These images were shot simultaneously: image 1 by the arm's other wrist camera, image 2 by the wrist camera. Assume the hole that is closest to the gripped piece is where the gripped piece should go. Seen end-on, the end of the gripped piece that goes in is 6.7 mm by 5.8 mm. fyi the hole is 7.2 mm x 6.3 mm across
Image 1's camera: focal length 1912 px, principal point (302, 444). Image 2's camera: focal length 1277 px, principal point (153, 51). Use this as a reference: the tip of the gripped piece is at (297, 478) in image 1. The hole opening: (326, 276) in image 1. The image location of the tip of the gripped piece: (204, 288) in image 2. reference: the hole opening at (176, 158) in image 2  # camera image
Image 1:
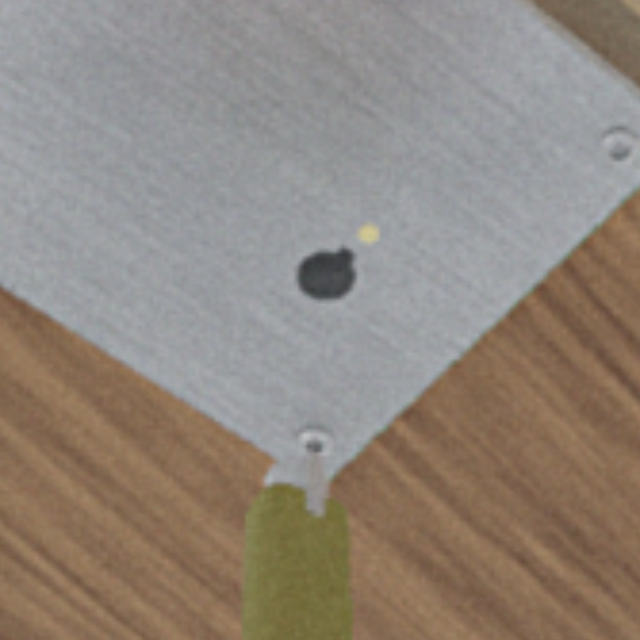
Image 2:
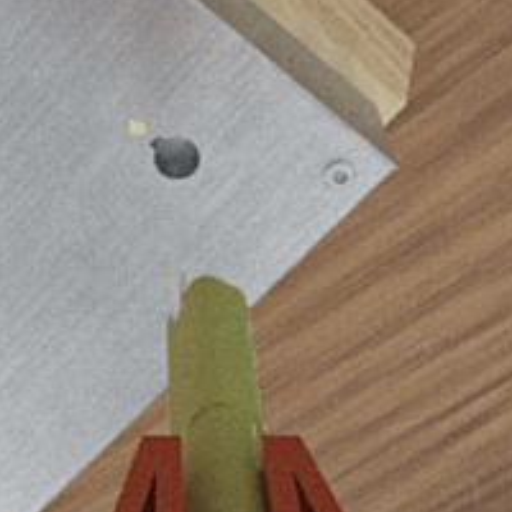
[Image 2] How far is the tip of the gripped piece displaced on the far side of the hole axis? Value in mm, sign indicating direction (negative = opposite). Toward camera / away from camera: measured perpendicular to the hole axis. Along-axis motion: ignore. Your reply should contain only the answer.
3

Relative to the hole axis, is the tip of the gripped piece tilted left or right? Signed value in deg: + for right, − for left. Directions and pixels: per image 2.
-2

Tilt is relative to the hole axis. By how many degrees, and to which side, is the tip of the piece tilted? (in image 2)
2° to the left

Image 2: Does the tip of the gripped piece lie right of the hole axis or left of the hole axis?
right

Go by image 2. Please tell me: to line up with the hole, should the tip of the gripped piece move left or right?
left

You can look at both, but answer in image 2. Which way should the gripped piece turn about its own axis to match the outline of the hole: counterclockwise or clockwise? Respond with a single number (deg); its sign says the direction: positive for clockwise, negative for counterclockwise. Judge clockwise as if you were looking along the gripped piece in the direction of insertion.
12

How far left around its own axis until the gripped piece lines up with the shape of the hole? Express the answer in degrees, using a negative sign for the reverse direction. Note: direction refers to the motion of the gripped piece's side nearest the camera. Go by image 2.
-12

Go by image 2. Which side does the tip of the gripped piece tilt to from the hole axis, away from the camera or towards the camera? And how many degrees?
0°
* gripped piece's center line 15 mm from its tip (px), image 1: (297, 591)
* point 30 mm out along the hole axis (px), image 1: (326, 456)
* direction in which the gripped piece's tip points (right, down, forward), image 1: [0.00, -0.65, 0.76]
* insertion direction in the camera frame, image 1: [0.01, -0.62, 0.79]
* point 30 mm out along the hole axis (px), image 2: (171, 272)
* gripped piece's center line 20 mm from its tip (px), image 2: (212, 393)
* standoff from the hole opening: 28 mm
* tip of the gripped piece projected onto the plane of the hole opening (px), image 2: (204, 178)
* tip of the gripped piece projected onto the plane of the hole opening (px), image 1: (300, 306)
